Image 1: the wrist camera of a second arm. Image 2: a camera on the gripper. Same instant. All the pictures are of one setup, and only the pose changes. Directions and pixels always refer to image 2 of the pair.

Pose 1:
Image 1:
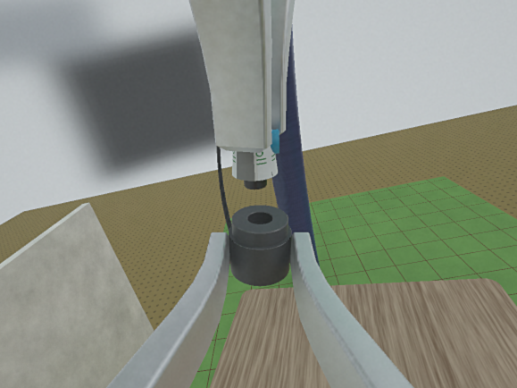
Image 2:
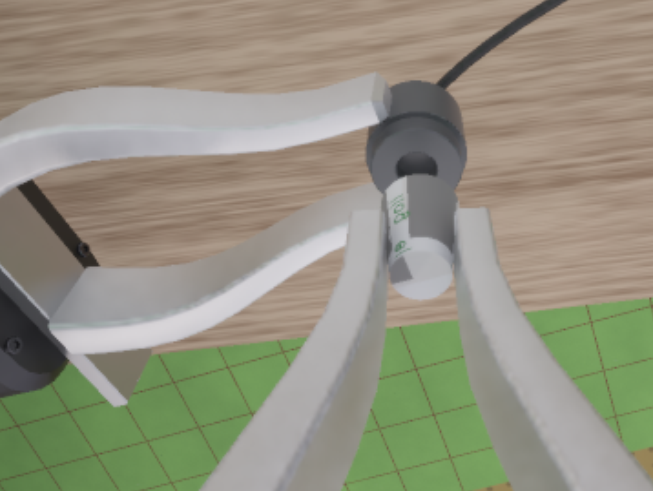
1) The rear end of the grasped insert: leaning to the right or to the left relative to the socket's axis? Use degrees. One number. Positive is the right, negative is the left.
-0.3
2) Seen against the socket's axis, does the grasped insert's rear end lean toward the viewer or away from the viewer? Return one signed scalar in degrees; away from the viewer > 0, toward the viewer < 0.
-2.6
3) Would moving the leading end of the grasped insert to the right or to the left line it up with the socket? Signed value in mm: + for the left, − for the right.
0.6
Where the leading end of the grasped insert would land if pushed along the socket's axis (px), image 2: [418, 163]

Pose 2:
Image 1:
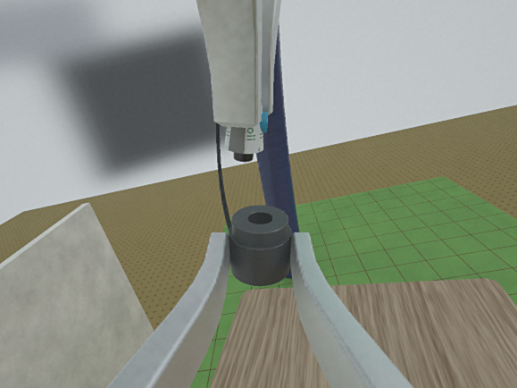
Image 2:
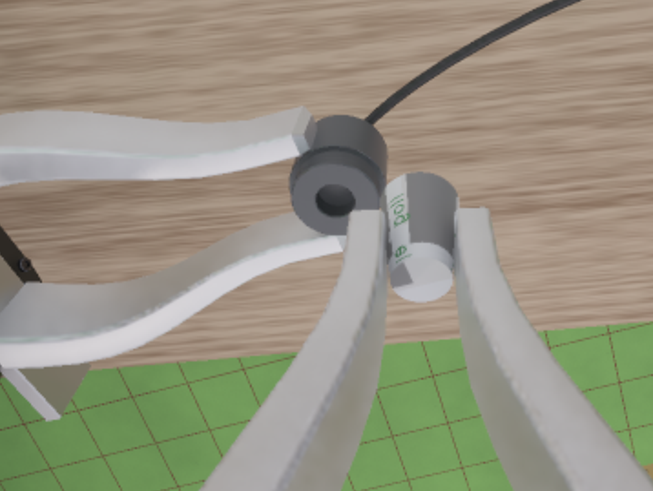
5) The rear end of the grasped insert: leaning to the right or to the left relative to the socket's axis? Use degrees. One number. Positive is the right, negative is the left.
0.7
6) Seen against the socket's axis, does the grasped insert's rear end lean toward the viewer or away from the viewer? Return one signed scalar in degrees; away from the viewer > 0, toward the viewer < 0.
4.4
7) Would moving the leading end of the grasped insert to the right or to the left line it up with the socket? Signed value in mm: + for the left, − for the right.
19.4
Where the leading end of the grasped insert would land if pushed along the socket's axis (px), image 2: [418, 153]
